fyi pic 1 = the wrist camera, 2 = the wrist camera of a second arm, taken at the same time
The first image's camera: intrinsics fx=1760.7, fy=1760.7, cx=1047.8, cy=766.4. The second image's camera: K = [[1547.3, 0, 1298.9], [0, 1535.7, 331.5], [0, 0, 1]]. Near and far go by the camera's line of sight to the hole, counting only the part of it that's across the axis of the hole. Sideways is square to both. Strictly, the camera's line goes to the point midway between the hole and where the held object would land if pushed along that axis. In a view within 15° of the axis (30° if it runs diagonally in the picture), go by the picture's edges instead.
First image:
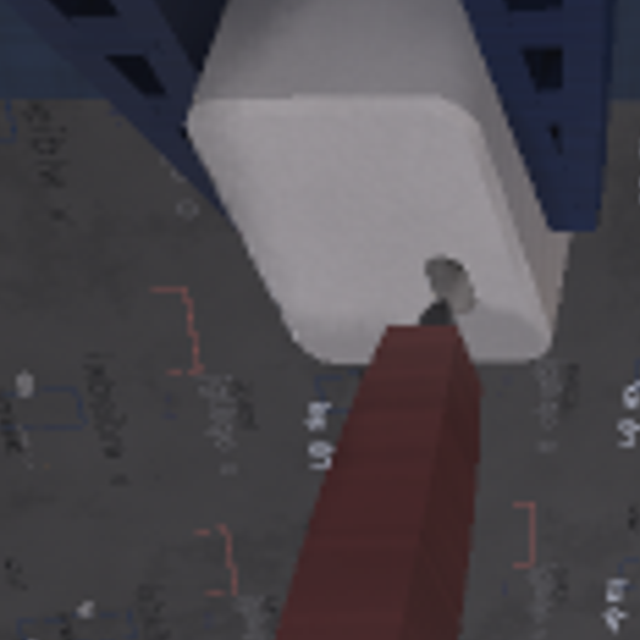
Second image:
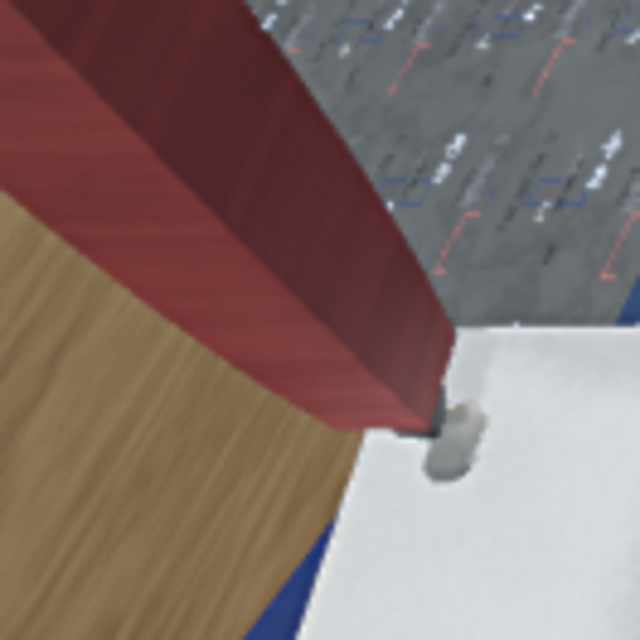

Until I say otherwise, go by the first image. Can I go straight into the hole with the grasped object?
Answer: Yes. It's lined up and straight, so guide it straight in.

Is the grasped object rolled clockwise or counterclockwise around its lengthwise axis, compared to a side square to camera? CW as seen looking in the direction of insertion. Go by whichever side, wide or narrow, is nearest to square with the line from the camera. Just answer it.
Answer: Counterclockwise
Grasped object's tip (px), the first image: x=445, y=311
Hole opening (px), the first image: x=451, y=285
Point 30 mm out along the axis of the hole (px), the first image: x=385, y=579
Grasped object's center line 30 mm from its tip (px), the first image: x=378, y=612
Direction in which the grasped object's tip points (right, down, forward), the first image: [-0.02, -0.86, 0.52]
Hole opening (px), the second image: x=455, y=442
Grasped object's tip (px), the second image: x=434, y=421
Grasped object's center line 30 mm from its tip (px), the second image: x=148, y=116
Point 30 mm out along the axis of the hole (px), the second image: x=184, y=154
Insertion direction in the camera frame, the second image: [-0.02, 0.54, 0.84]
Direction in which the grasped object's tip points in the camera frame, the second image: [-0.02, 0.54, 0.84]
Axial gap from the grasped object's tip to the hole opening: 2.9 mm
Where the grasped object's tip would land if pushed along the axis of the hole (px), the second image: x=455, y=442
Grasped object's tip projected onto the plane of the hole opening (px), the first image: x=451, y=285
